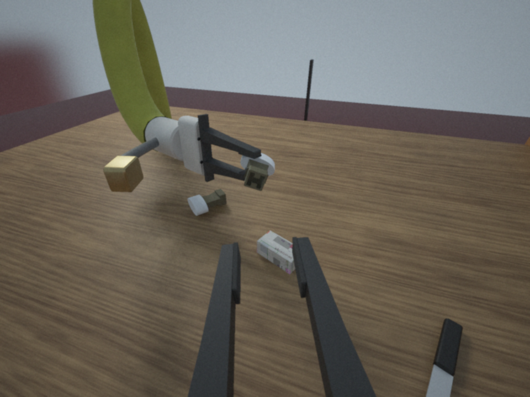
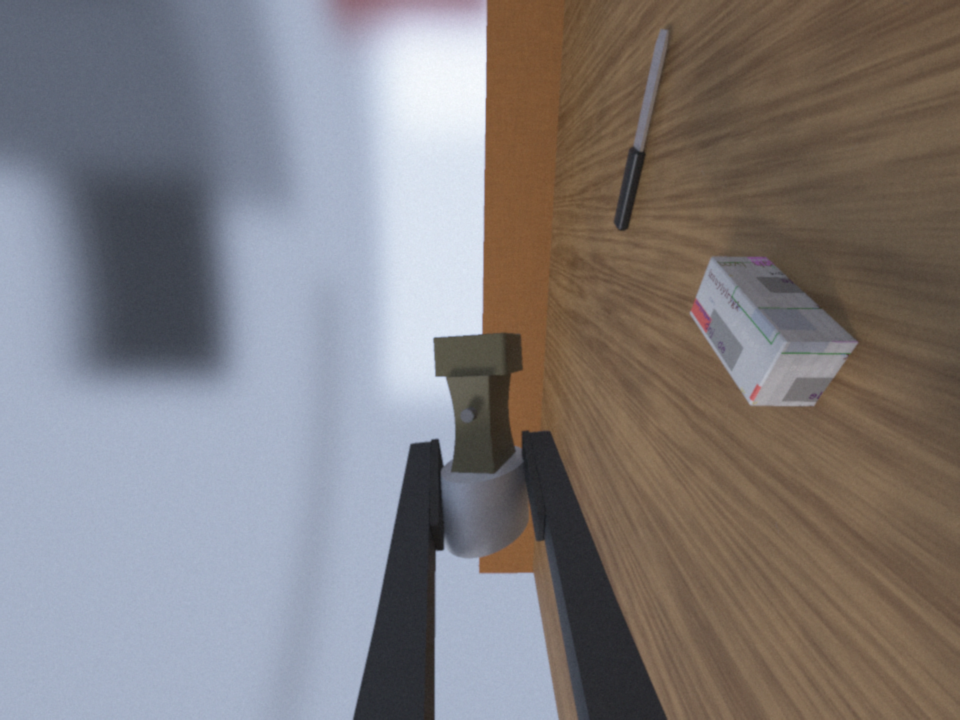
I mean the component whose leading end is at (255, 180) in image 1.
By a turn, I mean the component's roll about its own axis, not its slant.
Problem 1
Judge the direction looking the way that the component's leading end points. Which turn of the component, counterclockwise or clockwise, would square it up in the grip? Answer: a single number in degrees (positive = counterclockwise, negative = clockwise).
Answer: -18.7
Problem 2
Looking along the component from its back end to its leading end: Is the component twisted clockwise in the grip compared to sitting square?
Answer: No
